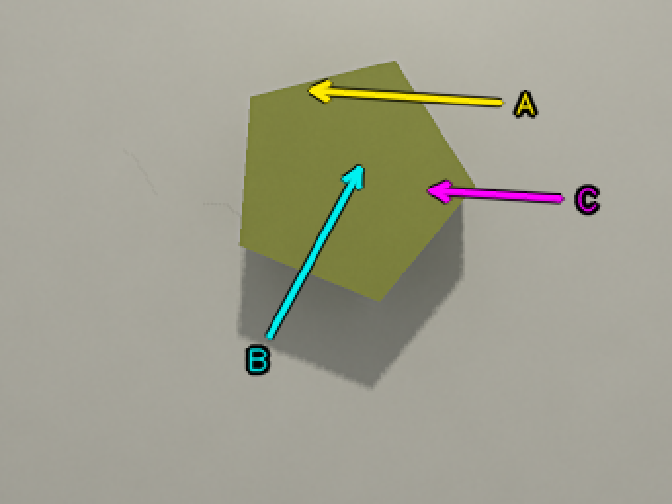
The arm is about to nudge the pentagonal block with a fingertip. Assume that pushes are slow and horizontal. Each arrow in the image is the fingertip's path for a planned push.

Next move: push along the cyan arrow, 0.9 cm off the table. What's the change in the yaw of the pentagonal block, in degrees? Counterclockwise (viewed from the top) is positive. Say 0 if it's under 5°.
0
